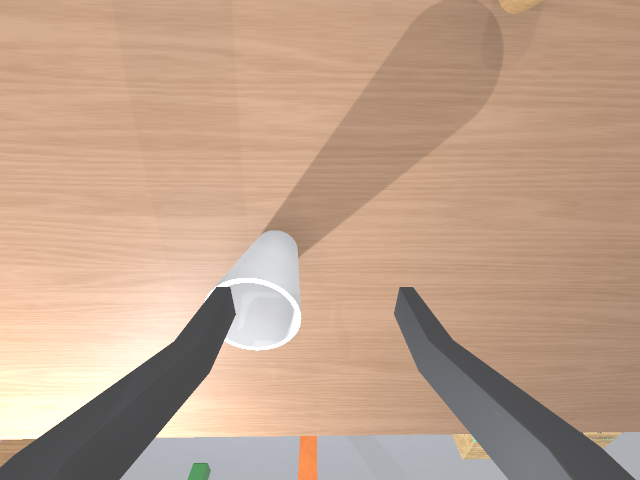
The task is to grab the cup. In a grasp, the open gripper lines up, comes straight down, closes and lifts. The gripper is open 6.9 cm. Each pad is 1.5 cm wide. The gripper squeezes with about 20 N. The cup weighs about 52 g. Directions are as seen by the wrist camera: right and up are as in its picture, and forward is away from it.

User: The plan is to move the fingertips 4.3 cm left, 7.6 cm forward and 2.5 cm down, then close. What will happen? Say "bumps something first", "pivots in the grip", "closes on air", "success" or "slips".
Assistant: success

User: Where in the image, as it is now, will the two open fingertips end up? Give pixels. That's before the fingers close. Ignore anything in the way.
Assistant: (216, 305) and (306, 305)

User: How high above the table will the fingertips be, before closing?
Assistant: 7.1 cm
